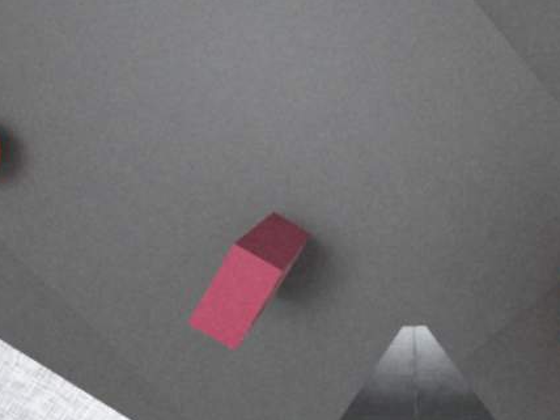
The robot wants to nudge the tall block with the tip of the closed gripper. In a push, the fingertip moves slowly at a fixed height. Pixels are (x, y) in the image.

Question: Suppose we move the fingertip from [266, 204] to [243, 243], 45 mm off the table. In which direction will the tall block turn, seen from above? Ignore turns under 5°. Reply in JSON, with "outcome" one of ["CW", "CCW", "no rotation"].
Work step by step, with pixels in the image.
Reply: In the image, it goes mostly down.
The center of mass is at [256, 273]. Projected to the push's height, it's at [252, 278].
The push's line passes left of the center of mass.
Pushing down, left of the center of mass, turns it counterclockwise.
Answer: {"outcome": "CCW"}
